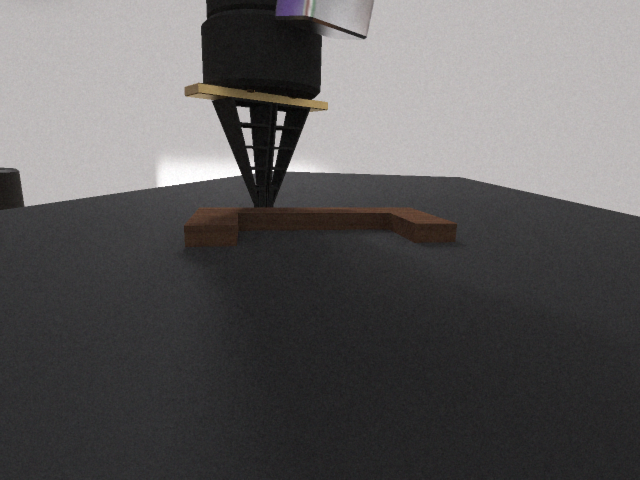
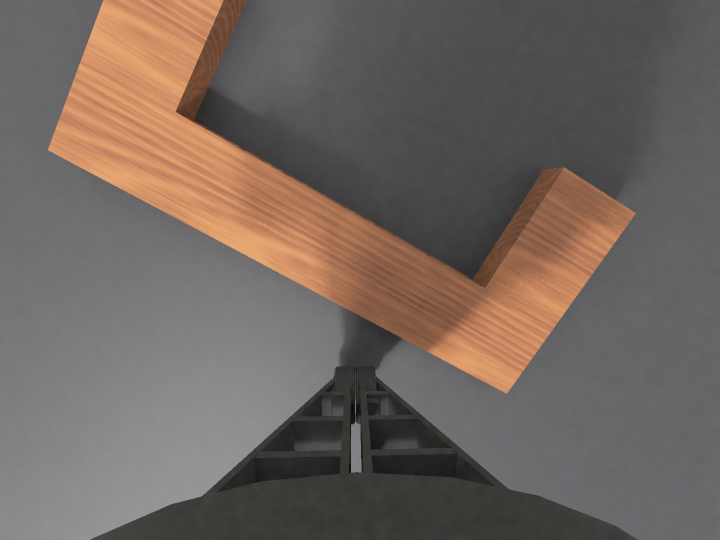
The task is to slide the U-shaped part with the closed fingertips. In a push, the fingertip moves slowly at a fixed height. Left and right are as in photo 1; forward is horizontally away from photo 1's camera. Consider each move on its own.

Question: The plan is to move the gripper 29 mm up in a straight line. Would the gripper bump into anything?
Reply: No.

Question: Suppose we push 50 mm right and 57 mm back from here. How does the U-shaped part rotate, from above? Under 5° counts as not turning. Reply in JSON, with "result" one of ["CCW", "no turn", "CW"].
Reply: {"result": "CCW"}

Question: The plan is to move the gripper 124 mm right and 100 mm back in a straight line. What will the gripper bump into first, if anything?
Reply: The U-shaped part

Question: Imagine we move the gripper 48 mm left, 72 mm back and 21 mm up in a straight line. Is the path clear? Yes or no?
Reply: No

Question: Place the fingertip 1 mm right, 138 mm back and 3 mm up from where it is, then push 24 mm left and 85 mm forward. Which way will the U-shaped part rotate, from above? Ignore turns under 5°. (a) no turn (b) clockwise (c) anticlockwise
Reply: b

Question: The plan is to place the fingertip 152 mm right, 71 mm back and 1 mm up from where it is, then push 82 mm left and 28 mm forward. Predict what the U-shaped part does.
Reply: It slides along with almost no turn.

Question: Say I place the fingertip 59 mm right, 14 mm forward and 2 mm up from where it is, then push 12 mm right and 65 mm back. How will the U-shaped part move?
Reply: It slides, and turns clockwise by about 30° (seen from above).

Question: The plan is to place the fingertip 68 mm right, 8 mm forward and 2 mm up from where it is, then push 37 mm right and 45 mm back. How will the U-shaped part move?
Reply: It slides, and turns clockwise by about 20° (seen from above).

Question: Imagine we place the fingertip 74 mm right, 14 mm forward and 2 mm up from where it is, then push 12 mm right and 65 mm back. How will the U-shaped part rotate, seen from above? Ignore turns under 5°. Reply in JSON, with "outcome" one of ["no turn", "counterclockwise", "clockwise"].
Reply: {"outcome": "clockwise"}

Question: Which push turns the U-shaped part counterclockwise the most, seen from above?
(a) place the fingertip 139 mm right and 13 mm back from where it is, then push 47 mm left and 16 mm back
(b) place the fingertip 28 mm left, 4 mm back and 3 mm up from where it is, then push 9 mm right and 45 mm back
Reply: (b)
